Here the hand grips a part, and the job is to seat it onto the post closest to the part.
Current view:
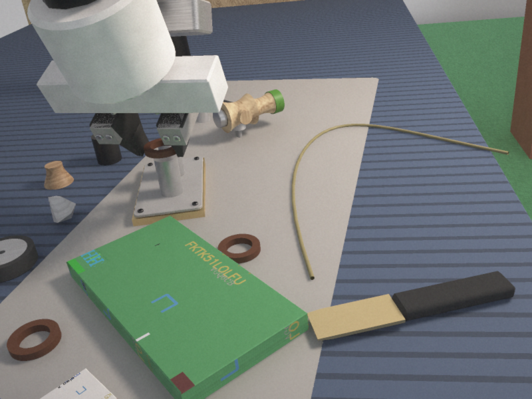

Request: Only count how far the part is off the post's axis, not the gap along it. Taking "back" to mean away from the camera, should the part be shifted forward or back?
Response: back
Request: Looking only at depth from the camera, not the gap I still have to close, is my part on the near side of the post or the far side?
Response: It's on the near side.
